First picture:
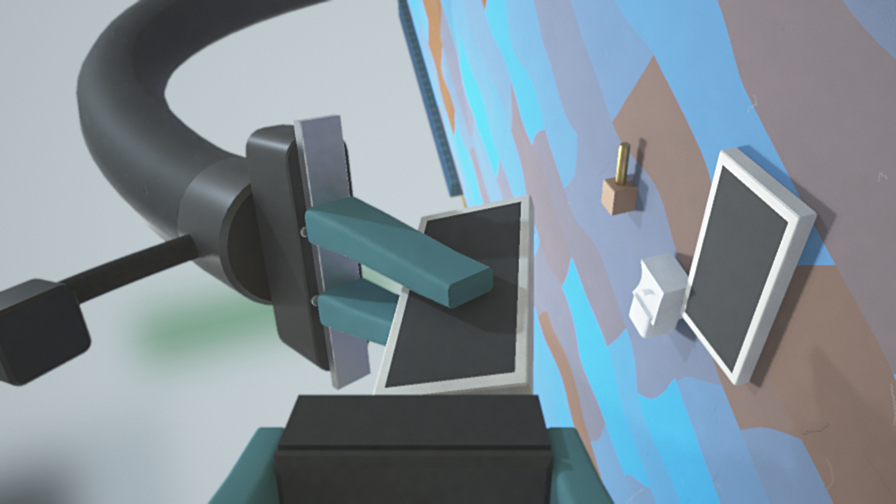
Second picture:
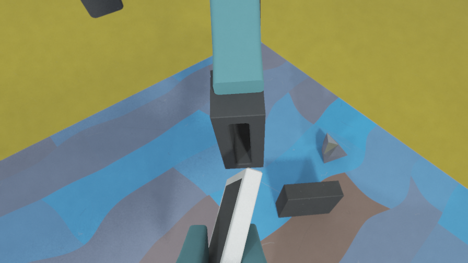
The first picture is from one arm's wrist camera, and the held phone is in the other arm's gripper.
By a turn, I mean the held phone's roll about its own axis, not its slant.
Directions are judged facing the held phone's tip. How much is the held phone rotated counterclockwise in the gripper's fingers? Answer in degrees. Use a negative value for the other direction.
12.9
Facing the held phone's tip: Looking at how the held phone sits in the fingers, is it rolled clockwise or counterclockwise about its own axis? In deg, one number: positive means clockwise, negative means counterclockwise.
-12.9
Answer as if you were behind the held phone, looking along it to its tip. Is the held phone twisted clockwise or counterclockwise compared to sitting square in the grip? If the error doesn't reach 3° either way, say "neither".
clockwise
